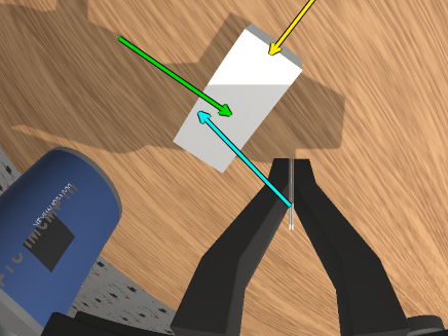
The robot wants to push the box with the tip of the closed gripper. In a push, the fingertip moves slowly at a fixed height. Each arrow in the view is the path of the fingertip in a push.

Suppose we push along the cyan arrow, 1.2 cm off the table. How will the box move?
It slides, and turns clockwise by about 50° (seen from above).
